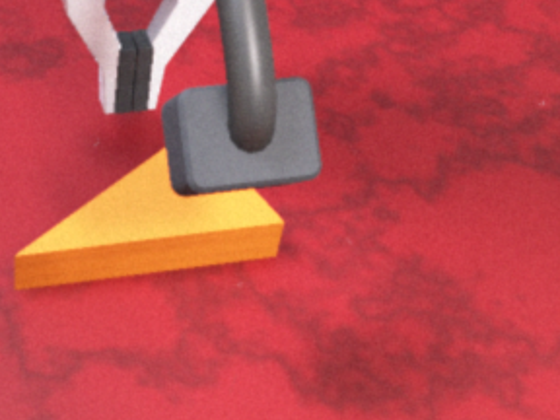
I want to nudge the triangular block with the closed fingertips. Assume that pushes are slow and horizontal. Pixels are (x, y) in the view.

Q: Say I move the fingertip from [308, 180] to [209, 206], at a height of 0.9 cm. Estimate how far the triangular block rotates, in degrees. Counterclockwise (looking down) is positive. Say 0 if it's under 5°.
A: 0
